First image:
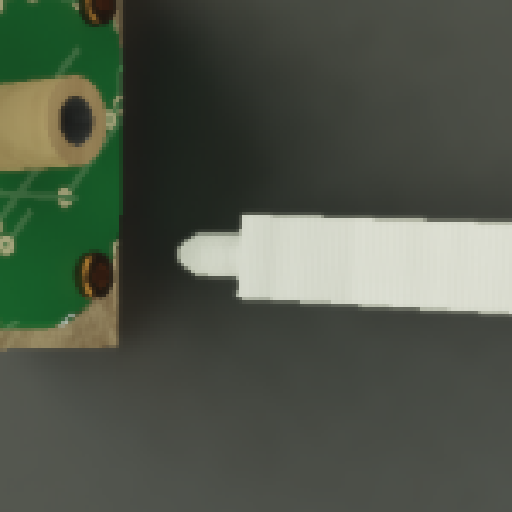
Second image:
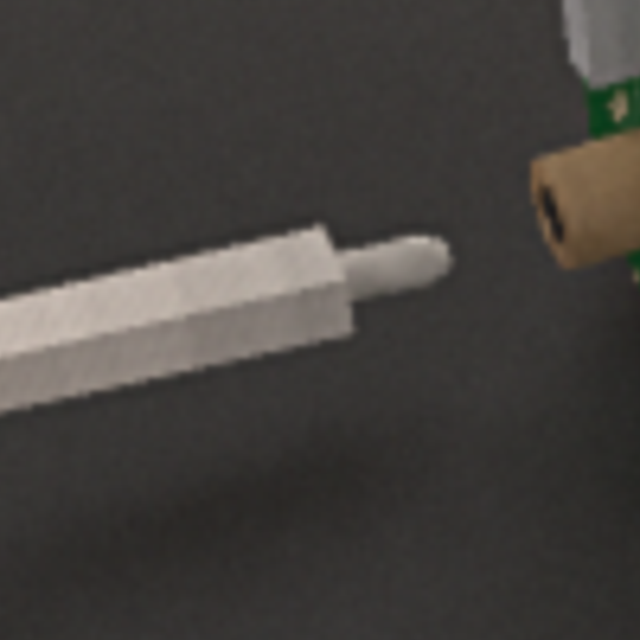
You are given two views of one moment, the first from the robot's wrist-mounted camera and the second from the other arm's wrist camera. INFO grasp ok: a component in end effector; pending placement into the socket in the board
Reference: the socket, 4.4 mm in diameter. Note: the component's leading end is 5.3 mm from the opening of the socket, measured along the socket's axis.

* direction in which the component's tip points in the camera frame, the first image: [-0.59, -0.08, 0.80]
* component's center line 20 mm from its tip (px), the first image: [365, 261]
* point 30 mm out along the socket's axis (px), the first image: [360, 92]
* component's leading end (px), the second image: [446, 255]
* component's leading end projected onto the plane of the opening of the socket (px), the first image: [142, 254]

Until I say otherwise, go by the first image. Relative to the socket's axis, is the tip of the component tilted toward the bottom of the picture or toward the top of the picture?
up

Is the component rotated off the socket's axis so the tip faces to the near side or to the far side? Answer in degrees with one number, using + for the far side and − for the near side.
4

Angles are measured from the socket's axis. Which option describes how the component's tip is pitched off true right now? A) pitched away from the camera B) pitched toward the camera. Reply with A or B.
A
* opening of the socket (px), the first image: [76, 120]
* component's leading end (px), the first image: [186, 253]
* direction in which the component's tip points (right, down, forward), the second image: [0.92, -0.25, 0.30]
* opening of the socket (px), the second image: [552, 215]
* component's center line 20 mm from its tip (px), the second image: [189, 313]
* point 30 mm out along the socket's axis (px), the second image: [143, 341]
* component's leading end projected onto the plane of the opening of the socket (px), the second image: [511, 235]
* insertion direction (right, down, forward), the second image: [0.90, -0.32, 0.30]

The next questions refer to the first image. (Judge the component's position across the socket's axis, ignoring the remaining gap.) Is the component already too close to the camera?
No

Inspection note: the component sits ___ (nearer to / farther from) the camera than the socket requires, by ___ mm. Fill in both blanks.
Farther from, 8.5 mm
